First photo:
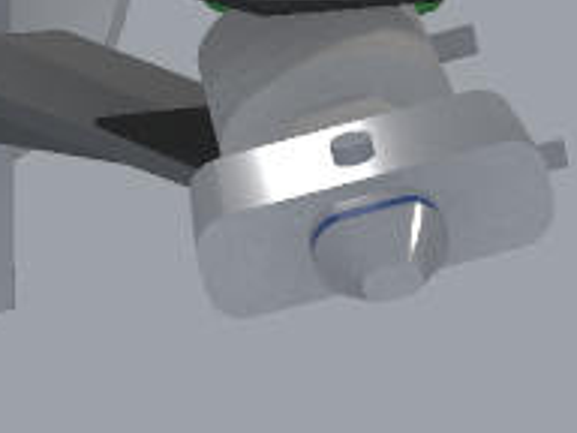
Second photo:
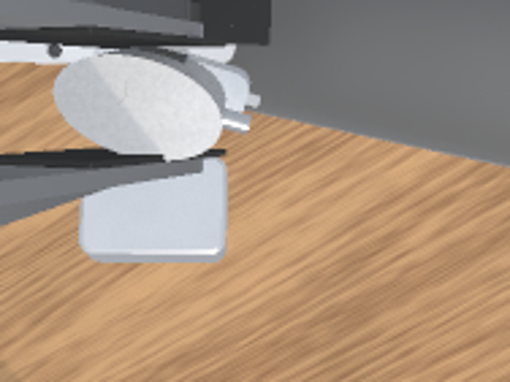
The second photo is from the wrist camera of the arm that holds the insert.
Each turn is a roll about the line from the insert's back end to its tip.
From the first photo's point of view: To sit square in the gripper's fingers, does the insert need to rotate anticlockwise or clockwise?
clockwise
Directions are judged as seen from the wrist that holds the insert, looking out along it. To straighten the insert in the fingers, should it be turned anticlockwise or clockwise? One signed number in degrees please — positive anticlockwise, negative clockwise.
16.3
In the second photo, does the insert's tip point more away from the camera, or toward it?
away
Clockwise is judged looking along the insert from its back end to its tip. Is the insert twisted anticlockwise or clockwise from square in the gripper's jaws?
clockwise
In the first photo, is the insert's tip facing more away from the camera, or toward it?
toward
